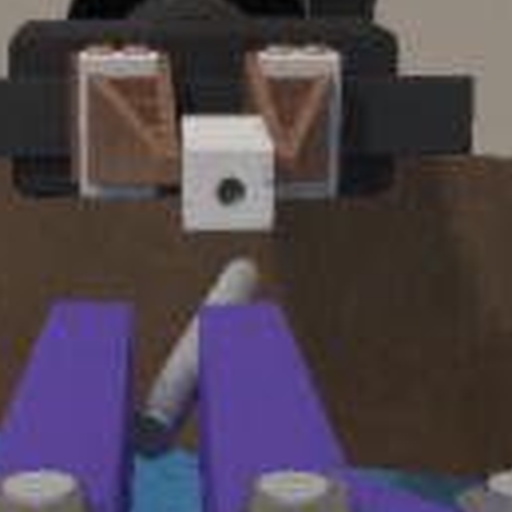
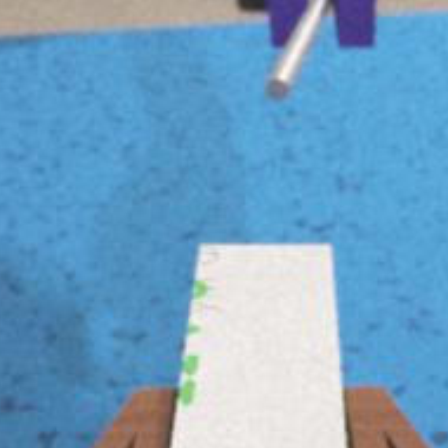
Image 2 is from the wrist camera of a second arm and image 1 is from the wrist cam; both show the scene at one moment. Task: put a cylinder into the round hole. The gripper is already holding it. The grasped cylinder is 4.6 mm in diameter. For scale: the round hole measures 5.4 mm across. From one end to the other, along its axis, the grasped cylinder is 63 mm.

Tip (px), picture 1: [242, 276]
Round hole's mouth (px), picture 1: [230, 192]
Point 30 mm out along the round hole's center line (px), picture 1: [238, 228]
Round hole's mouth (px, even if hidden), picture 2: [263, 297]
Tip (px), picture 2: [277, 89]
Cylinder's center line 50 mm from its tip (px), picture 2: [319, 5]
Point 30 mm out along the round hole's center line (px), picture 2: [267, 183]
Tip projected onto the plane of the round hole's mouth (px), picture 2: [273, 292]
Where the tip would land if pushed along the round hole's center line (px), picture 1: [224, 188]
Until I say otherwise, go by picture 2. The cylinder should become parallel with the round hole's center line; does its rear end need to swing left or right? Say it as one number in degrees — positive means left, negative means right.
10.5
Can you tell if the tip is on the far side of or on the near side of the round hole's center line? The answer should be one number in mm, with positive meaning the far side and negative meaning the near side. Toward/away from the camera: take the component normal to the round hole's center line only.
-1
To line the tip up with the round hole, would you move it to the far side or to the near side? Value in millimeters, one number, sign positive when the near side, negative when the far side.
-1
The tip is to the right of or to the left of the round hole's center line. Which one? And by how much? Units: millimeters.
Right, 1 mm
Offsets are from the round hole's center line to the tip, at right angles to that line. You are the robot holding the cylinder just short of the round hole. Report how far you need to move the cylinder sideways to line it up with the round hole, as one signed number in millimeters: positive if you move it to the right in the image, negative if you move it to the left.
-1 mm
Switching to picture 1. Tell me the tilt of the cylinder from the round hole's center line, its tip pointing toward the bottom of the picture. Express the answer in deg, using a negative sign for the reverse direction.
-0.2
